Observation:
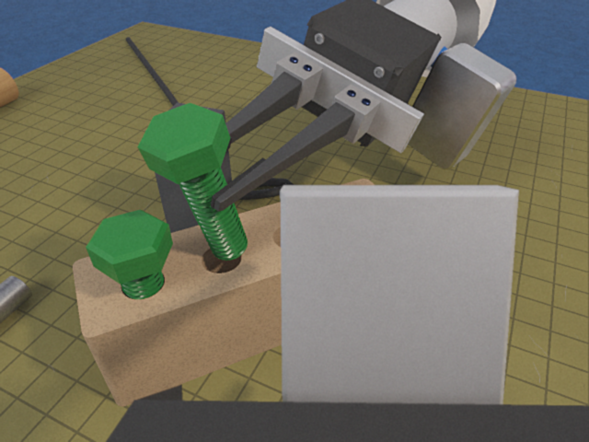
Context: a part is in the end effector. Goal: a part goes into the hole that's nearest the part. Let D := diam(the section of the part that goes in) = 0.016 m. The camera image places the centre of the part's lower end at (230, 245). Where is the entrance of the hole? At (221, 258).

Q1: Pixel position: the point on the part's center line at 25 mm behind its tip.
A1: (213, 206)
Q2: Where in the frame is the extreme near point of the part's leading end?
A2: (232, 259)
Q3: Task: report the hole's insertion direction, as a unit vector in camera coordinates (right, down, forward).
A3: [0.00, 0.76, 0.65]
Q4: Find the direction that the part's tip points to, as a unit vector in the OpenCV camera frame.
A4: [0.16, 0.64, 0.75]
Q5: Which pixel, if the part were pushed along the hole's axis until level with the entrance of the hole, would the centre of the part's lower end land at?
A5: (230, 248)
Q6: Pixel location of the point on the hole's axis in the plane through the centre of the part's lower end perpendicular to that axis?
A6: (221, 255)
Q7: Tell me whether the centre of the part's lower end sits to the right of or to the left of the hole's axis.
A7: right
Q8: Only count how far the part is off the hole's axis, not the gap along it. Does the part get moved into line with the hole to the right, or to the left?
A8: left
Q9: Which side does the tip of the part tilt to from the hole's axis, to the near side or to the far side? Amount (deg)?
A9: far side, 7°
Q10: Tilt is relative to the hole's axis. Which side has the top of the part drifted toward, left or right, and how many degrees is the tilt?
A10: Left, 11°
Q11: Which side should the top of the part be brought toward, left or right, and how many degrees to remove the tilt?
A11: Right, 11°
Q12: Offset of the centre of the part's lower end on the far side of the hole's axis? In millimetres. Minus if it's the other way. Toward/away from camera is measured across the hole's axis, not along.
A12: 5.0
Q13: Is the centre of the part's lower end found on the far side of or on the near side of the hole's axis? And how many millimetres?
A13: far side, 5.0 mm
